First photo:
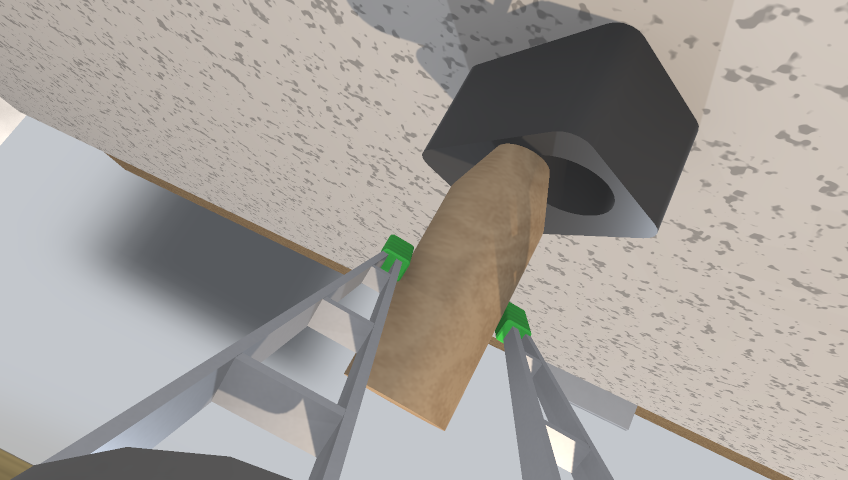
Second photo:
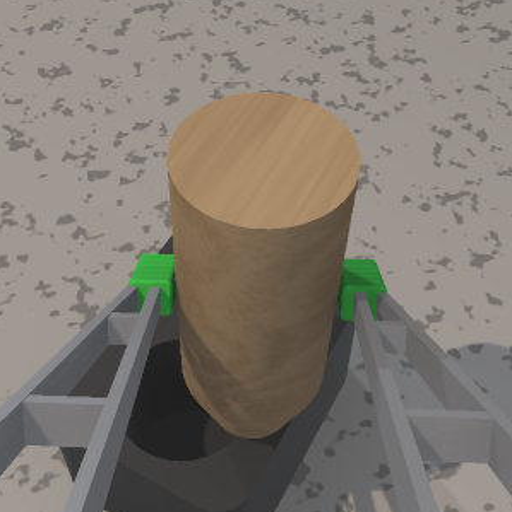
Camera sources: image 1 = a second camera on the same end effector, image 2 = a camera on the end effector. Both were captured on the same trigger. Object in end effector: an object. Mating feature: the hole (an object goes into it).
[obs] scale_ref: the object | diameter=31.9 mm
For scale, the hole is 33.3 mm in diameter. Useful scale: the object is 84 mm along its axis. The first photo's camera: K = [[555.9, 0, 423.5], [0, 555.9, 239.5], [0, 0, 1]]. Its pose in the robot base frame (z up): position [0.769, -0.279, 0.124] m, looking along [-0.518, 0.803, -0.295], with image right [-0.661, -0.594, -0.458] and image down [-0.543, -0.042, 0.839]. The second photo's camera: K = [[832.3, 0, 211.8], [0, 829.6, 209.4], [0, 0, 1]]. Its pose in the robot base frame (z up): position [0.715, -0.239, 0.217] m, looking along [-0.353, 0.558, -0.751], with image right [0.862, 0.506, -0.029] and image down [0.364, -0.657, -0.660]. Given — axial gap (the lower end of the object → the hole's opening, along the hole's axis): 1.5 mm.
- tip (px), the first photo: (521, 162)
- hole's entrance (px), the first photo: (564, 186)
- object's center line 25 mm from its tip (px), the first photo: (487, 227)
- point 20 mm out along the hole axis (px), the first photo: (540, 238)
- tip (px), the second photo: (250, 402)
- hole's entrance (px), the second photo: (183, 396)
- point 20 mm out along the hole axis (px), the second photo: (178, 353)
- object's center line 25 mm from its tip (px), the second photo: (253, 346)
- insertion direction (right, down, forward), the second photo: [0.03, 0.66, 0.75]
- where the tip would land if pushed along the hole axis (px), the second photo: (250, 404)
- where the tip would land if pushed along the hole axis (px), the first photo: (523, 159)
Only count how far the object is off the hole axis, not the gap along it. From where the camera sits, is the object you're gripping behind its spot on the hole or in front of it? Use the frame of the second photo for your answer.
In front
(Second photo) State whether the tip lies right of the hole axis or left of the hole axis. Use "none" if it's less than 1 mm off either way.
right
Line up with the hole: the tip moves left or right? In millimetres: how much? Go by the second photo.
16 mm left
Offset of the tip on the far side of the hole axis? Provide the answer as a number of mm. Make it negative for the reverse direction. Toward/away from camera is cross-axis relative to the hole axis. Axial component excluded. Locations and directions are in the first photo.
-5
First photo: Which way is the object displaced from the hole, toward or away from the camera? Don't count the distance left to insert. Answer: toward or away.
toward
